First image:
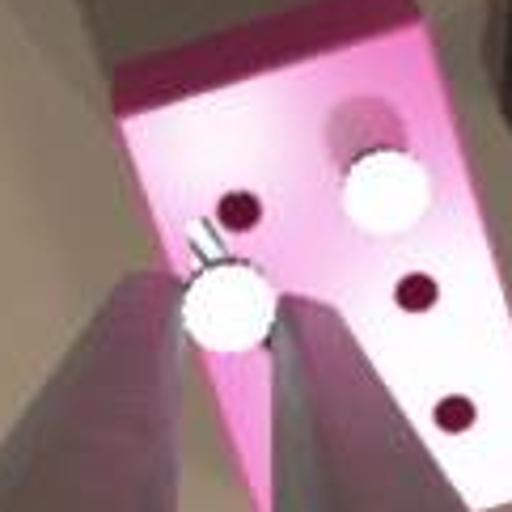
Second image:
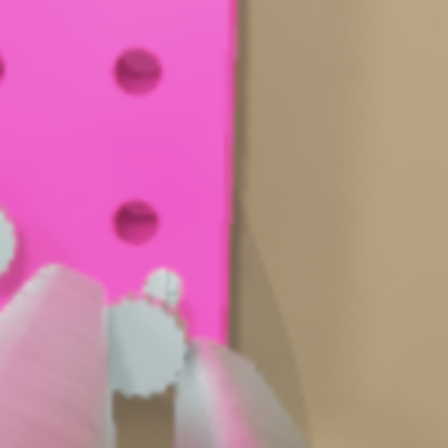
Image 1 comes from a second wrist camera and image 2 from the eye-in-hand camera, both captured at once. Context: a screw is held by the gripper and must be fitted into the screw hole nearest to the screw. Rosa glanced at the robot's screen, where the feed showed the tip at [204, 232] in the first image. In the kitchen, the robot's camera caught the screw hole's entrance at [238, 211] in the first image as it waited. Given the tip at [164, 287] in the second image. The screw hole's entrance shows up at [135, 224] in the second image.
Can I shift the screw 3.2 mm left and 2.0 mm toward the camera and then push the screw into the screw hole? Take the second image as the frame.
No. Swing the screw's rear end 5 degrees right, pivoting on its tip. Then make that move, and slide it straight in.
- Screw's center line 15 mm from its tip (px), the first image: [228, 303]
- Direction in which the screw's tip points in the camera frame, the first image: [-0.12, -0.33, 0.93]
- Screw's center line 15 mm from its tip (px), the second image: [137, 345]
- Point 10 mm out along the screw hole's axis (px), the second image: [127, 260]
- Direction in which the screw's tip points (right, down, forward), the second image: [0.10, -0.24, 0.97]
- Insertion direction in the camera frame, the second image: [0.02, -0.28, 0.96]
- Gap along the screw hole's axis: 8.7 mm
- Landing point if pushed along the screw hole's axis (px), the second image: [169, 254]
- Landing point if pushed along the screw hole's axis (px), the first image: [199, 195]
